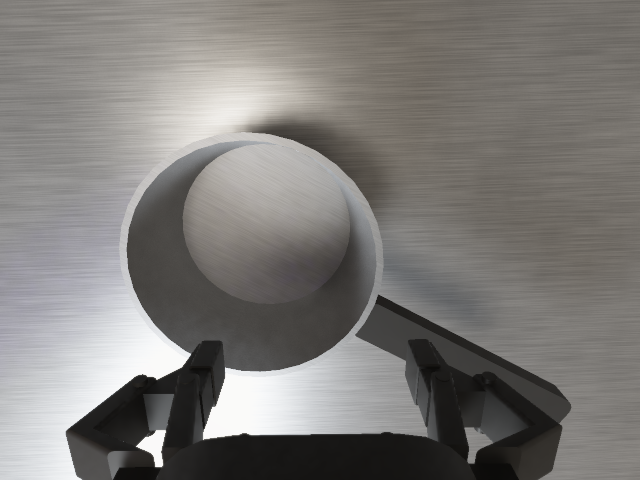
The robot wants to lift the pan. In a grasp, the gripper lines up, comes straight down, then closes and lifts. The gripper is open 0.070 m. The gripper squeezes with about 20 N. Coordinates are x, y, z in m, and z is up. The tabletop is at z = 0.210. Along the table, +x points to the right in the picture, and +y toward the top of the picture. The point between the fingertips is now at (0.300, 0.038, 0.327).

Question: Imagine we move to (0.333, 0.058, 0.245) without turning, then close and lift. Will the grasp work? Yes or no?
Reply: Yes

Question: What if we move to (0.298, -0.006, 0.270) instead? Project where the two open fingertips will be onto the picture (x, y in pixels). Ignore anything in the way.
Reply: (248, 364) and (374, 363)

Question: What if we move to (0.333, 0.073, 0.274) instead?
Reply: (310, 230) and (454, 229)

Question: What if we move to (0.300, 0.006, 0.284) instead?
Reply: (246, 363) and (383, 362)

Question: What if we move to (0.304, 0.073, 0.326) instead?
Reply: (228, 273) and (421, 272)
